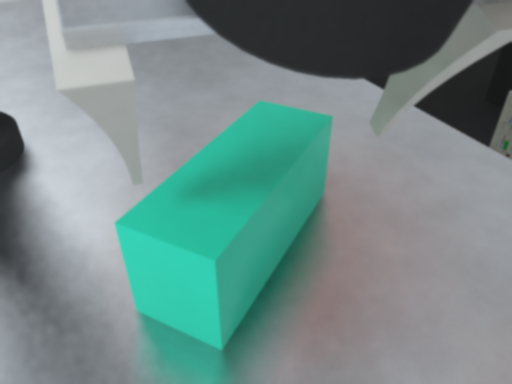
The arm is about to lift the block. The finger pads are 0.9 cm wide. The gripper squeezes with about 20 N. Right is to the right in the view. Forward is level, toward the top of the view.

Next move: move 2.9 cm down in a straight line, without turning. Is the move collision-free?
No.
